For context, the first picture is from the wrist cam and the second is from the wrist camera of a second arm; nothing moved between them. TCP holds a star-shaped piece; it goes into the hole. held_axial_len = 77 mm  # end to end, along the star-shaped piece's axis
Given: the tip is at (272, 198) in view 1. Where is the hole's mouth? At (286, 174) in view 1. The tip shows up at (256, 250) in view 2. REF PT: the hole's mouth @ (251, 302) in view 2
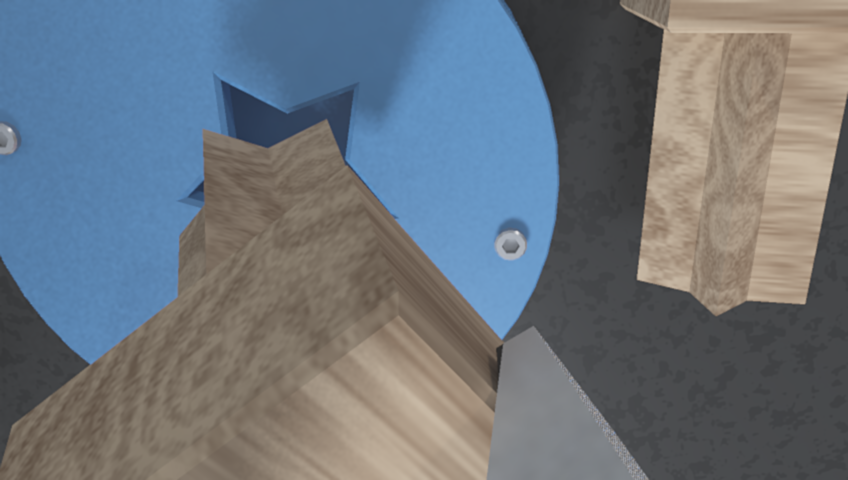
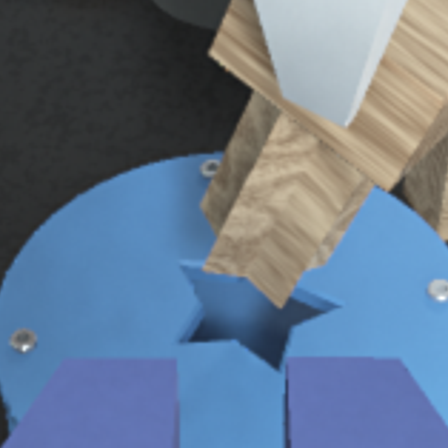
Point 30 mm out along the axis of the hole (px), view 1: (243, 230)
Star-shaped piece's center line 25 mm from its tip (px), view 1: (287, 275)
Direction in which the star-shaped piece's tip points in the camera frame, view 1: [-0.25, -0.49, 0.83]
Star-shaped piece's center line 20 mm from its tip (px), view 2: (288, 191)
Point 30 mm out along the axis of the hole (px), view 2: (252, 211)
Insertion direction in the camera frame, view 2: [0.01, 0.58, 0.82]
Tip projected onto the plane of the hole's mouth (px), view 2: (256, 298)
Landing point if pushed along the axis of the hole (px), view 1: (293, 171)

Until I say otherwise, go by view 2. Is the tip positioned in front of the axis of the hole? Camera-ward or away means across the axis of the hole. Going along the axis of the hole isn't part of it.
No

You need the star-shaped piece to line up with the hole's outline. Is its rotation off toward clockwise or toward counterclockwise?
It's off toward counterclockwise.

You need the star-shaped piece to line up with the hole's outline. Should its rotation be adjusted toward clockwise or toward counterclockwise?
It should be adjusted toward clockwise.

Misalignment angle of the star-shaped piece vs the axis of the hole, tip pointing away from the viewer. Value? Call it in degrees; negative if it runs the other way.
1
